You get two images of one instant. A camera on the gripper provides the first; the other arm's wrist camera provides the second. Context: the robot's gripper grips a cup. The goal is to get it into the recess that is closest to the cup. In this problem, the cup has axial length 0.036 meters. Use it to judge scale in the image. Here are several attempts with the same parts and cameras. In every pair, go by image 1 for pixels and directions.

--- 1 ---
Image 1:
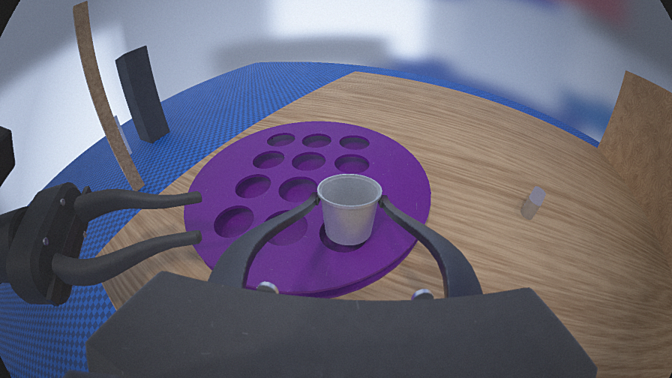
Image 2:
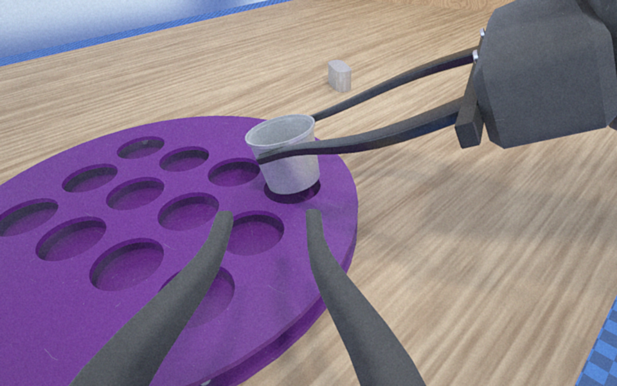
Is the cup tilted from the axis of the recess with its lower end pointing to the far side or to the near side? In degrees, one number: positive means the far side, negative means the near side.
-10.3
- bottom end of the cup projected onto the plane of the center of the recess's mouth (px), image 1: (348, 232)

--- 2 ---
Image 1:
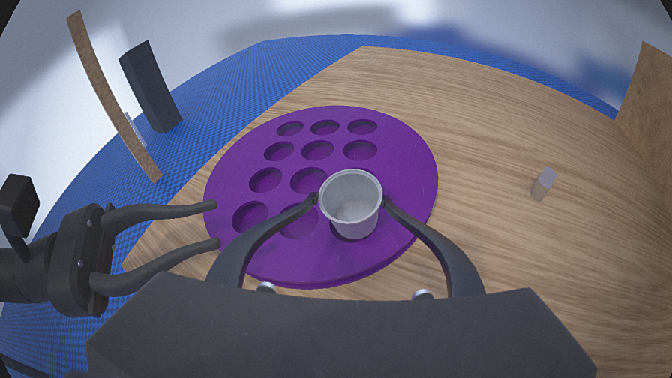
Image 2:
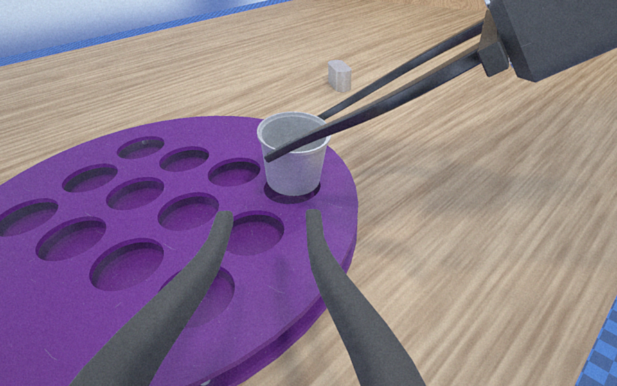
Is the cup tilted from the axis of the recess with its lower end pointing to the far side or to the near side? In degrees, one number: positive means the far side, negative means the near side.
7.5
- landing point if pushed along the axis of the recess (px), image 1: (355, 222)

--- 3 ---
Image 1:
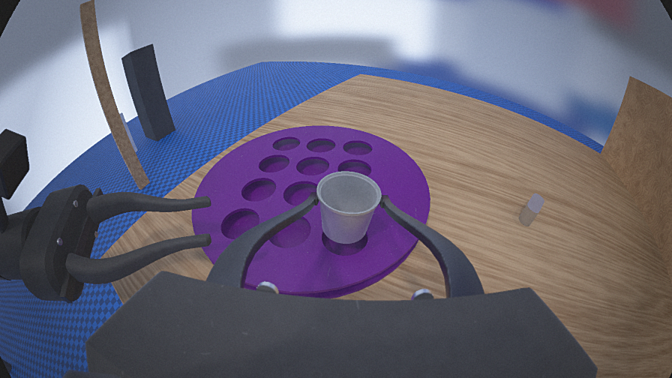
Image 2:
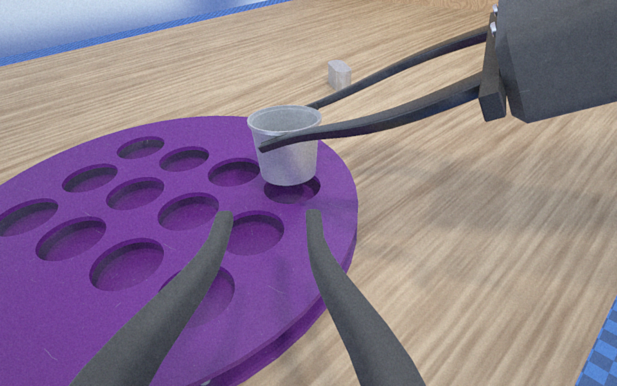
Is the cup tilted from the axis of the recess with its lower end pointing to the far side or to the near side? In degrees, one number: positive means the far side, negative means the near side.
-0.5
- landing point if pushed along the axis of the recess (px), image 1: (344, 235)

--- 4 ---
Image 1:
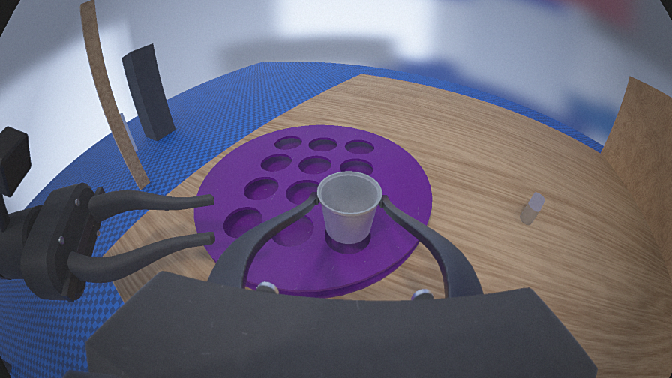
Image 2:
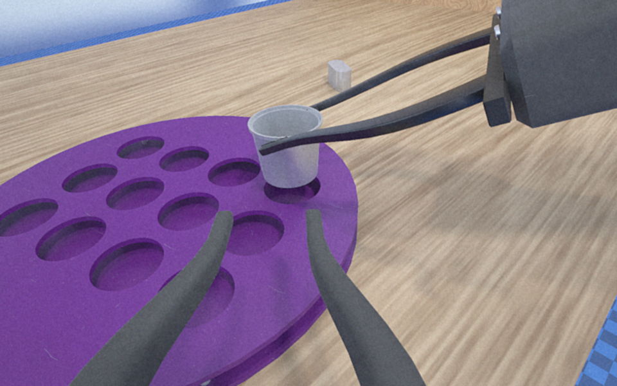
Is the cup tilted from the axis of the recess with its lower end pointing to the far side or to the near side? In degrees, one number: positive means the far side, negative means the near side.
0.0
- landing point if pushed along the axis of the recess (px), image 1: (347, 234)
